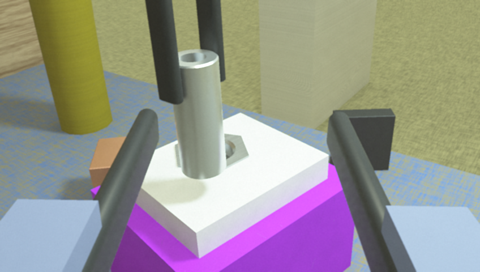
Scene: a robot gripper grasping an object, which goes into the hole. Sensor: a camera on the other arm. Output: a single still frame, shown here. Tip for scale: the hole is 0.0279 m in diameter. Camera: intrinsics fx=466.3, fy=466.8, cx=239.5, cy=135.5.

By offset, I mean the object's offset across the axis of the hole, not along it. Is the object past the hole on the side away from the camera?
No
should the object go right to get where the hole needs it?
yes
